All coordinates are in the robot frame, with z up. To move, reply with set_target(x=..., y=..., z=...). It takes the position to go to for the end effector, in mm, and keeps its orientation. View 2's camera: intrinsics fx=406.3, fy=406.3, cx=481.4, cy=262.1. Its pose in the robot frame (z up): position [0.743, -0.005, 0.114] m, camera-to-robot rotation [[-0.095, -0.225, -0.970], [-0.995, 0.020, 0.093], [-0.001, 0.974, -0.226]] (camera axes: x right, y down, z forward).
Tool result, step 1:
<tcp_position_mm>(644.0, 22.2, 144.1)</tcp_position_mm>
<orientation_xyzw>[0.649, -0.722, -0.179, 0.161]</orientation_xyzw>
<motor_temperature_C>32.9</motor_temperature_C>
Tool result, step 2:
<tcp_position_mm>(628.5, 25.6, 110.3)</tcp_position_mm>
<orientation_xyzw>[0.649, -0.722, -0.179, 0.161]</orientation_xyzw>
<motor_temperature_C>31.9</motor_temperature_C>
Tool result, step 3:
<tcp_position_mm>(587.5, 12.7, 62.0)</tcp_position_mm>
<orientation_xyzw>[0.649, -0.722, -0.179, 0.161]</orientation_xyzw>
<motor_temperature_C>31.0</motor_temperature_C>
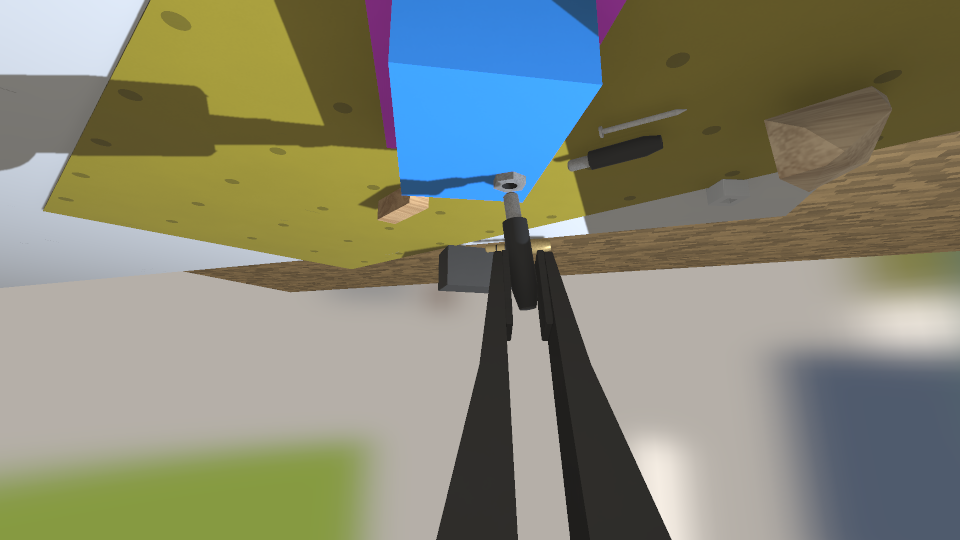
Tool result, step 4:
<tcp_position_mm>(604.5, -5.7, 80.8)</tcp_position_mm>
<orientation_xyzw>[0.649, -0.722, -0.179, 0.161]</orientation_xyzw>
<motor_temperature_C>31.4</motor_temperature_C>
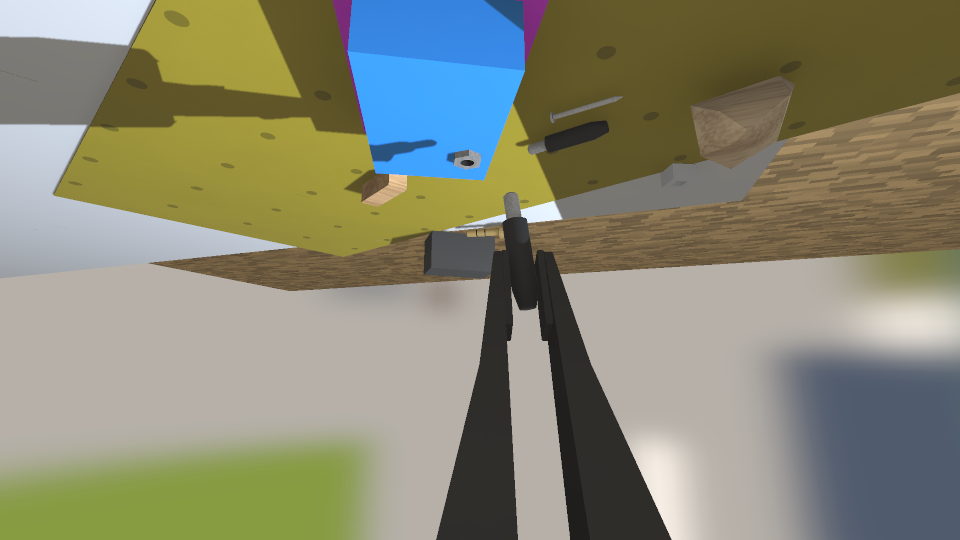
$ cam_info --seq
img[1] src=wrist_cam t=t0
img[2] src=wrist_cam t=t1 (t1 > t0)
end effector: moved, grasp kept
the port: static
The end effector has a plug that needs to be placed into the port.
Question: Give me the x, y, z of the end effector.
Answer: (604.5, -5.7, 80.8)
